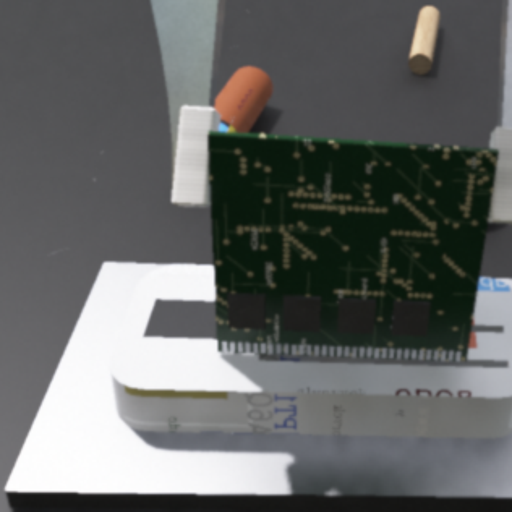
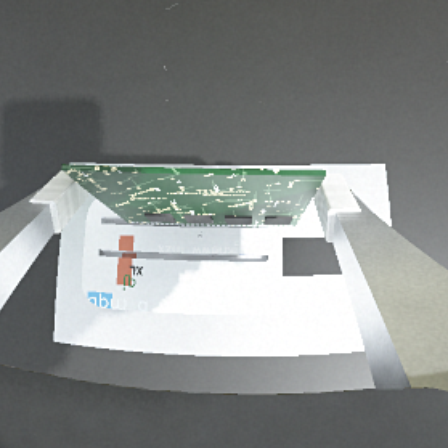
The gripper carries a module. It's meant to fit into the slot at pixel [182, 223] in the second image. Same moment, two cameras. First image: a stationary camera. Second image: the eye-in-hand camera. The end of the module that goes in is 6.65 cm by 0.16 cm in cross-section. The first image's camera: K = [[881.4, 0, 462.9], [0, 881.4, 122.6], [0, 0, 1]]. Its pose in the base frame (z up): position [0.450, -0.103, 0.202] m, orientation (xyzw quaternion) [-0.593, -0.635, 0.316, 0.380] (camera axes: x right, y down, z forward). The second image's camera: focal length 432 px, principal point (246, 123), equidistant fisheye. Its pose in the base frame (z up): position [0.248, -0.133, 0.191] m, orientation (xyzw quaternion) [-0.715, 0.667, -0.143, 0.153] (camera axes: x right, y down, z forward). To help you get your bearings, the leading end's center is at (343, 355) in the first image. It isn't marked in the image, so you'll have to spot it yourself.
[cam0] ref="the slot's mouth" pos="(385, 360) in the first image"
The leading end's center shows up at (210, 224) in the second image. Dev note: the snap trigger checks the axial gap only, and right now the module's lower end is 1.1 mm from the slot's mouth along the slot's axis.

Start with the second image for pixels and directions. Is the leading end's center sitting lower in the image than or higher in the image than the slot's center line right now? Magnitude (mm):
0 mm
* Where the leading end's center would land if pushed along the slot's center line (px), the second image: (210, 224)
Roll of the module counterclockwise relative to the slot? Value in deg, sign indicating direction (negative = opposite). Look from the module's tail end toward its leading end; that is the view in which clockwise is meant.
-1
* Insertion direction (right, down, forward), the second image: [0.00, 0.41, 0.91]
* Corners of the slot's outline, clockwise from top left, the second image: (101, 217), (267, 220), (267, 227), (101, 223)
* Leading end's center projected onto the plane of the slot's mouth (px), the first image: (343, 358)
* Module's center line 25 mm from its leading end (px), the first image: (347, 284)
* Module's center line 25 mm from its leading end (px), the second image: (204, 210)
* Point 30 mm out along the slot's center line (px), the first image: (393, 276)
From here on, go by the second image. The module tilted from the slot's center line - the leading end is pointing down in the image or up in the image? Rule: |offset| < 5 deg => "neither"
neither
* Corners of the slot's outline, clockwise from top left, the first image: (259, 352), (507, 360), (508, 368), (258, 360)
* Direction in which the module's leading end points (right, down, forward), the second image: [0.00, 0.41, 0.91]
